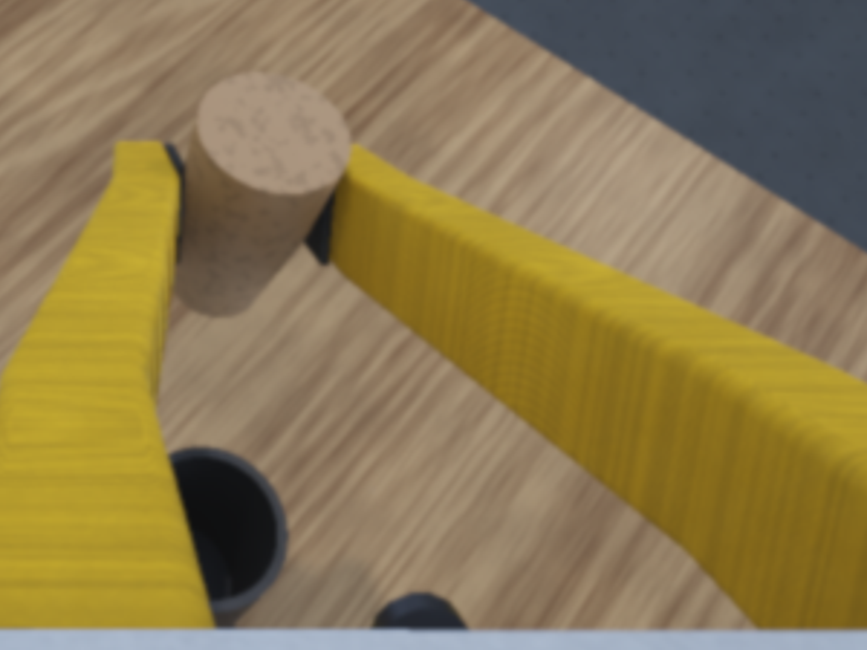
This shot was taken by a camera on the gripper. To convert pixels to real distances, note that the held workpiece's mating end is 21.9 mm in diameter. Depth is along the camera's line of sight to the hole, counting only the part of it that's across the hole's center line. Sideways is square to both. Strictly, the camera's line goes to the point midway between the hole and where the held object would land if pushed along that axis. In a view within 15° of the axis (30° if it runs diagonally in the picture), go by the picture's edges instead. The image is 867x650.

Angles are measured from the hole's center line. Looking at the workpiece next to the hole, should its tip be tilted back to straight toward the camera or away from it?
Its tip should be tilted back away from the camera.

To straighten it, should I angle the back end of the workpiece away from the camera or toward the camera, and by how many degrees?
Toward the camera, 6 degrees

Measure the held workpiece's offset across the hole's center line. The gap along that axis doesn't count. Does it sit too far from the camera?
Yes.

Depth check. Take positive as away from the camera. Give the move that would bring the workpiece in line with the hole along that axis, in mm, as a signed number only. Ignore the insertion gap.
-40.2
